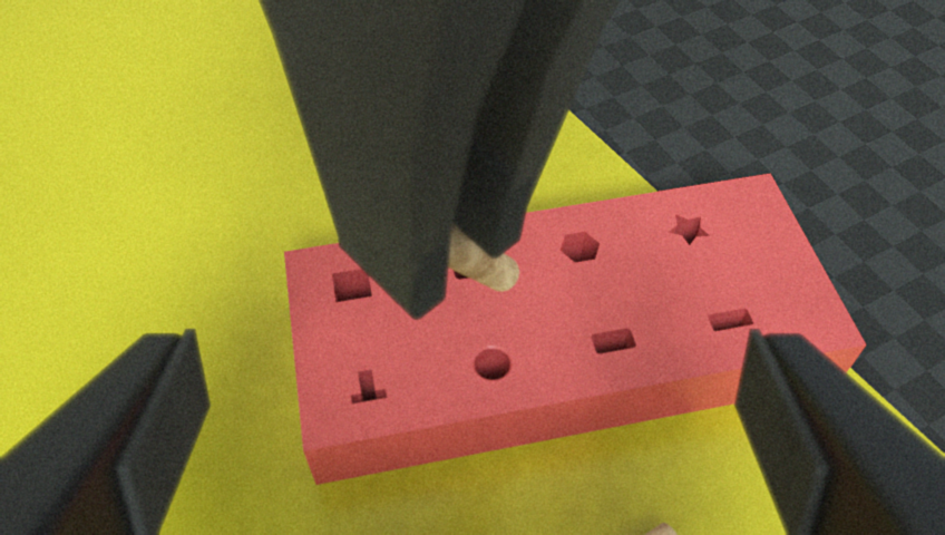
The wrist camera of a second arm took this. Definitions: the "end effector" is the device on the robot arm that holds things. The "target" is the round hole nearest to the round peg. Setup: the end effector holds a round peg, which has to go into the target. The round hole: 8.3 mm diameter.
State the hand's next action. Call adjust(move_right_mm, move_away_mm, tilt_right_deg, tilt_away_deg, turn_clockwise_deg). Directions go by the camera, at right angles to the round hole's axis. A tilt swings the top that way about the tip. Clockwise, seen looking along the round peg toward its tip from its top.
adjust(-1.3, -0.1, 22, 25, 0)

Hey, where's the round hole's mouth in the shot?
(492, 362)

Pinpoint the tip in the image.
(502, 273)

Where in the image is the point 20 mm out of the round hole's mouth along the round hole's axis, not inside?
(494, 314)

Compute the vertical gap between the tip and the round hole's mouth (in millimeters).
34.3 mm

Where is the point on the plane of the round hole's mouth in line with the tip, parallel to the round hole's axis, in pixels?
(498, 362)
